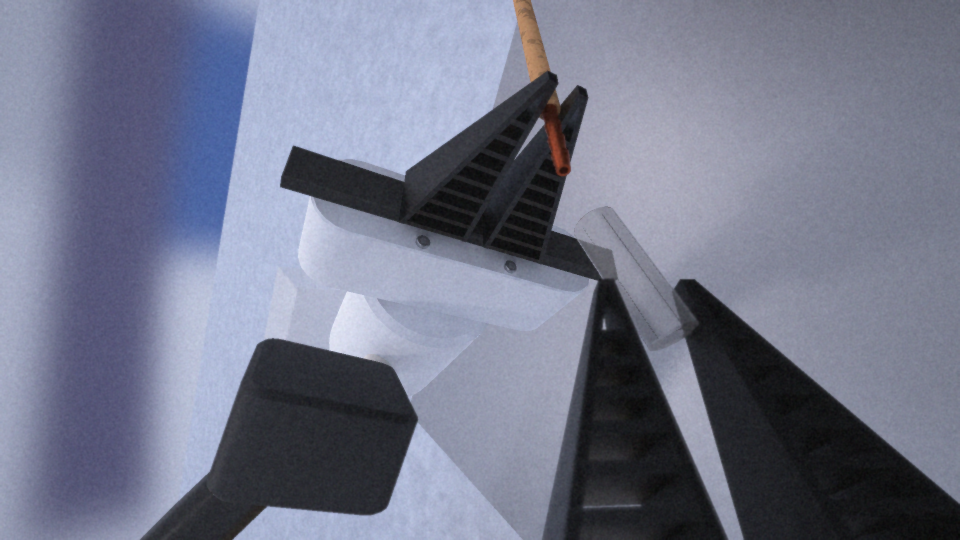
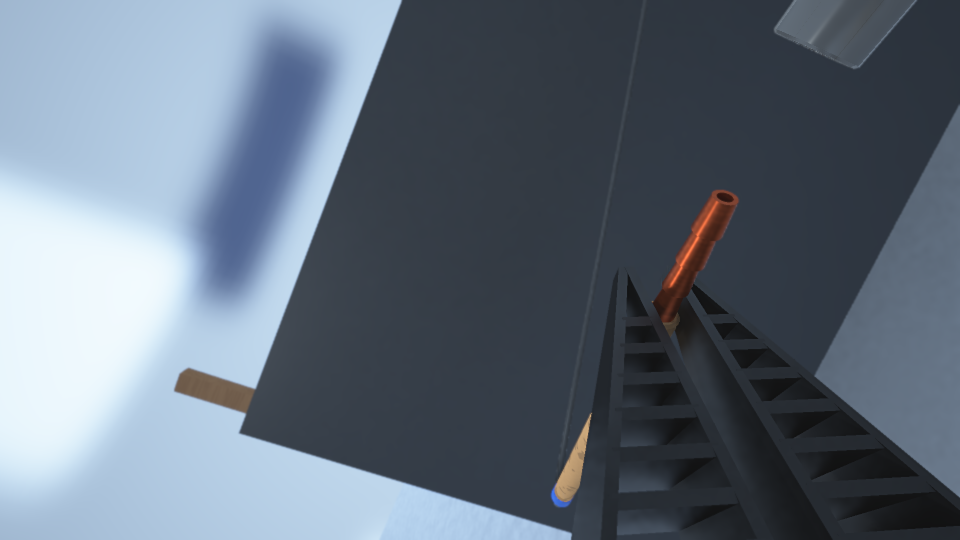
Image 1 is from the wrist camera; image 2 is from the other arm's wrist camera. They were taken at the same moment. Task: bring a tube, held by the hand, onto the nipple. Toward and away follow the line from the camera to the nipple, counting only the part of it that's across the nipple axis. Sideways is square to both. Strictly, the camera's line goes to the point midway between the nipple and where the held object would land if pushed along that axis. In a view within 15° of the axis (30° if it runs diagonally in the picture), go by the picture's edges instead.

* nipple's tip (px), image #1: (563, 170)
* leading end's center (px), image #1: (593, 222)
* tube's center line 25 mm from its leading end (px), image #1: (660, 318)
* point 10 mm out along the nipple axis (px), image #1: (570, 198)
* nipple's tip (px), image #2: (725, 197)
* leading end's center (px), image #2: (813, 50)
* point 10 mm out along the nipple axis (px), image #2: (761, 131)
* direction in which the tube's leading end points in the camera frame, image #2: [-0.34, 0.72, 0.60]
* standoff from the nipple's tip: 19 mm
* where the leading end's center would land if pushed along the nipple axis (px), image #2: (736, 187)
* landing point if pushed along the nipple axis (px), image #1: (578, 167)

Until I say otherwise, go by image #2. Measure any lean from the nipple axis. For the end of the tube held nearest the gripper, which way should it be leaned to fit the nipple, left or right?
left

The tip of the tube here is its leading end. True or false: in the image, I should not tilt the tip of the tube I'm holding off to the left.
True

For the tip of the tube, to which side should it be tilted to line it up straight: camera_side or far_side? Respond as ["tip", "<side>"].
["tip", "far_side"]

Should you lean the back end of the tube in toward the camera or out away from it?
toward

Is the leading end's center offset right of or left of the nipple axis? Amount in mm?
right, 1 mm

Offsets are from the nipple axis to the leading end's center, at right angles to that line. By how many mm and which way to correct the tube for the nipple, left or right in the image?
1 mm left

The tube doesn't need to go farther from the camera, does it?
No, it doesn't.

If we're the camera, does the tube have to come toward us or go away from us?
toward us

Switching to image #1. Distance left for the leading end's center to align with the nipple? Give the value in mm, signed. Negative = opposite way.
+3

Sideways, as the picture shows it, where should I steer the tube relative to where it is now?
Further left

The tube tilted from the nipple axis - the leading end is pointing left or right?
left

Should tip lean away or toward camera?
away
